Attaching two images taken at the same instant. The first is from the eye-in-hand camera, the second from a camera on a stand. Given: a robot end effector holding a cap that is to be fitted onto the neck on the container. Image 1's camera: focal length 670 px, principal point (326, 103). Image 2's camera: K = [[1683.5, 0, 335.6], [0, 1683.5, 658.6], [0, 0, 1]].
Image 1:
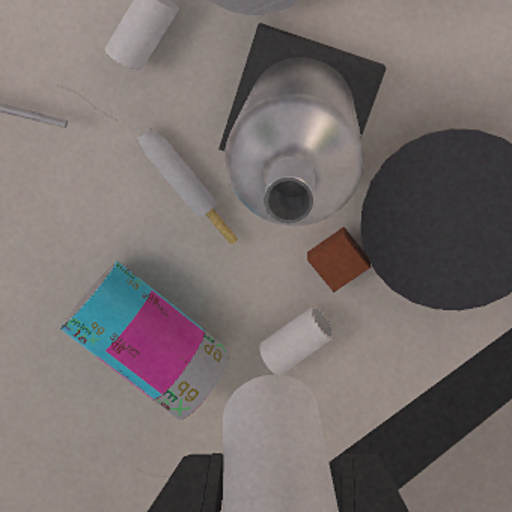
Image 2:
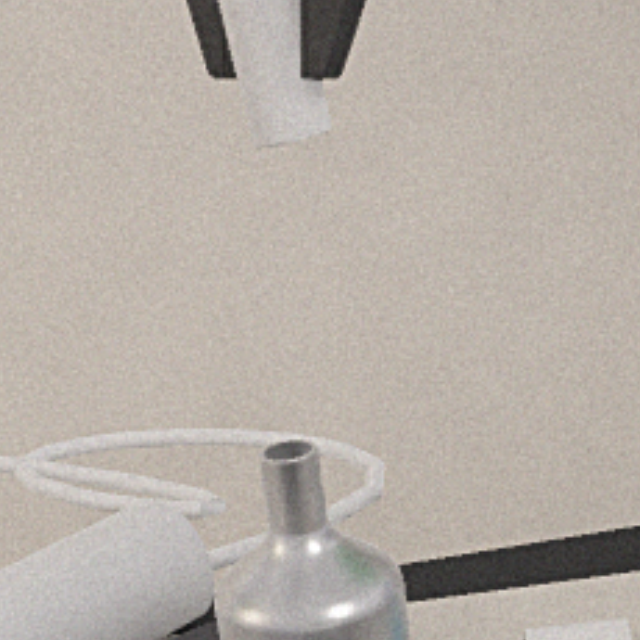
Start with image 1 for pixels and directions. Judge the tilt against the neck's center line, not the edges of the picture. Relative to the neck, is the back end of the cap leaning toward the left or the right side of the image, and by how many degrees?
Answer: Toward the right side, 8 degrees
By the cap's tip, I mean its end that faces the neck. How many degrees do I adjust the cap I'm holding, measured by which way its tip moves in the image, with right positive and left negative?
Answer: 8°
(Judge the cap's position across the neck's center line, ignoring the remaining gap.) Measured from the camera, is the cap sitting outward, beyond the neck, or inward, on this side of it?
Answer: Outward
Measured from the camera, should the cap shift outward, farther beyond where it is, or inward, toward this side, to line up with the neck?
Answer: Inward
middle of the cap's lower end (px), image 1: (270, 414)
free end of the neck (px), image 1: (288, 200)
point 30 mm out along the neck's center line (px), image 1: (281, 254)
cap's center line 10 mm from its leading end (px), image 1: (275, 459)
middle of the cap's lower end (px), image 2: (293, 138)
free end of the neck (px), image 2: (287, 450)
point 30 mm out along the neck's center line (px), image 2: (266, 309)
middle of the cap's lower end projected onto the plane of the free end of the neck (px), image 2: (331, 425)
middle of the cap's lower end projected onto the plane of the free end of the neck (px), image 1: (288, 255)
